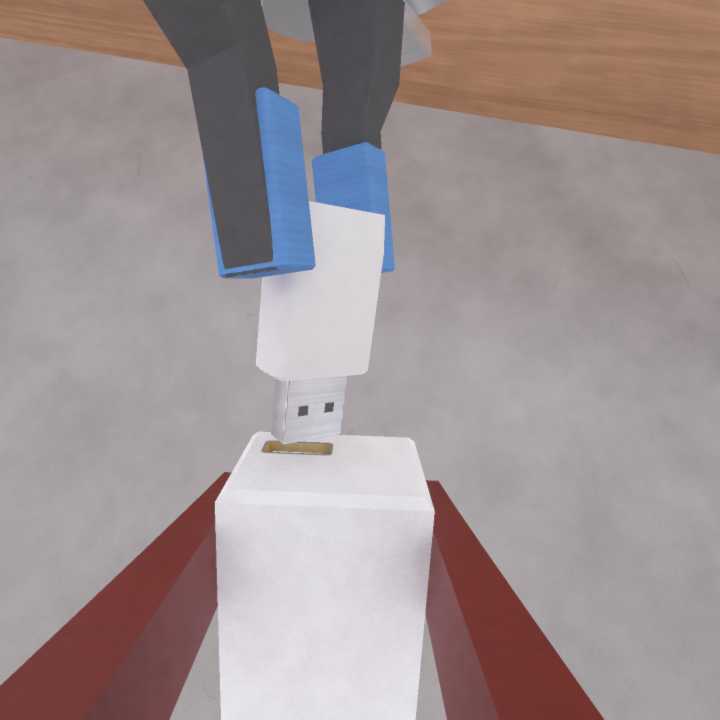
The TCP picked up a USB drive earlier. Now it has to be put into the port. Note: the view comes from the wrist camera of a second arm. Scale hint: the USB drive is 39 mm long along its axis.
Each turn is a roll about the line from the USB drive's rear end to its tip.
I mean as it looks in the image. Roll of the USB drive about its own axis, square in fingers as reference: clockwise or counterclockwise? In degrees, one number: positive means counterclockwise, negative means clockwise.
-24
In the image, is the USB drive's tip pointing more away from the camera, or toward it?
away
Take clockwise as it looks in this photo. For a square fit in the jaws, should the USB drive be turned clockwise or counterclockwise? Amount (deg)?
counterclockwise, 24°
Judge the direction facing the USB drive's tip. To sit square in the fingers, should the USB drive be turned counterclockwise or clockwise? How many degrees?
clockwise, 24°
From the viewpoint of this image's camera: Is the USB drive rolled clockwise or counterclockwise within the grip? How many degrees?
clockwise, 24°
